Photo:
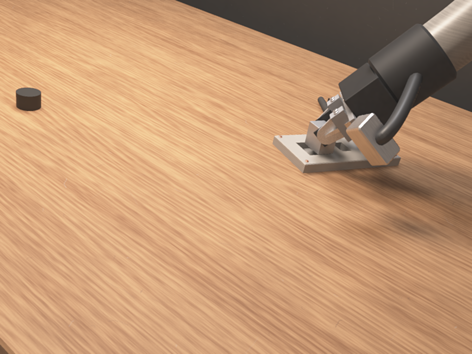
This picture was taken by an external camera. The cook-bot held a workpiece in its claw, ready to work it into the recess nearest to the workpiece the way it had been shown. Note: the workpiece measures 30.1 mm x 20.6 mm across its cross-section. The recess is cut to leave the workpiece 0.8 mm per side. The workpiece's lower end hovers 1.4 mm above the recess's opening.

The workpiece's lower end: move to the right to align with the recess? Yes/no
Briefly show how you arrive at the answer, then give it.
Bottom at [318, 148], recess at [310, 148]
Gap along the axis ≈ 1.4 mm
Pushed straight in, it lands at [318, 149]
Its miss has a component of 7.7 px to the right
Scale that way ≈ 0.85 px/mm
Offset = 7.7 / 0.85 = 9.1 mm
Final answer: No
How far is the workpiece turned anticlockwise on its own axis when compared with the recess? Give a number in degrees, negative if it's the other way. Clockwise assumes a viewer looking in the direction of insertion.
-1
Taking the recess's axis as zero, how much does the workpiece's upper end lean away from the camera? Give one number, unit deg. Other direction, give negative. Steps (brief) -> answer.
If it were straight, the workpiece would be seen about 66° from end-on
It's seen about 67° from end-on
Its upper end leans 67 - 66 = 1° further from the camera, so its bottom points nearer to the camera
Final answer: 1
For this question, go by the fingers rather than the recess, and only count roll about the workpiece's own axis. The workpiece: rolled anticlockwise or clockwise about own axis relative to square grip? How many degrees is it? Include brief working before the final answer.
Across its bottom, its midline runs from [311, 149] to [325, 147]
Square in the fingers, that would run from [309, 146] to [327, 150]
So it's rolled about 32° anticlockwise
Final answer: Anticlockwise, 32°
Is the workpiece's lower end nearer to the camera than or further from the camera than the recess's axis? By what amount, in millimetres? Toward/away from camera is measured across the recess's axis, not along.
Hard to tell from this view: somewhere between 6.0 mm nearer and 6.0 mm further. I'd look again from closer, or from another side.
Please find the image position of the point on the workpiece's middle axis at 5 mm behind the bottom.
[319, 144]
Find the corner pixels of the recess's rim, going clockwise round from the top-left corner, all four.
[295, 142], [311, 141], [325, 154], [309, 155]
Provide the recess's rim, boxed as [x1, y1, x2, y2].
[295, 141, 325, 155]
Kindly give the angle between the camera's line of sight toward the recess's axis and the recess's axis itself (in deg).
66°
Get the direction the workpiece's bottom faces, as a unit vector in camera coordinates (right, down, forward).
[-0.15, 0.87, 0.47]
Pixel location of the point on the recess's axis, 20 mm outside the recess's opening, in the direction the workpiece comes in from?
[314, 133]
